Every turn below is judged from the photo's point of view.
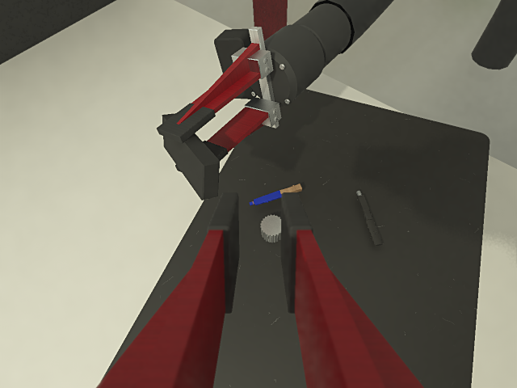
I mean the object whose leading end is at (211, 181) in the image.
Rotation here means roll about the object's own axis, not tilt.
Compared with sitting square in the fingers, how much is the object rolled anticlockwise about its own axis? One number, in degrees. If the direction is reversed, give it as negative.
-21

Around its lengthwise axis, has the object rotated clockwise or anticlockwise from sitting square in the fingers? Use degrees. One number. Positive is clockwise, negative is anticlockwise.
21

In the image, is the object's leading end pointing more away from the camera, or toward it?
Toward
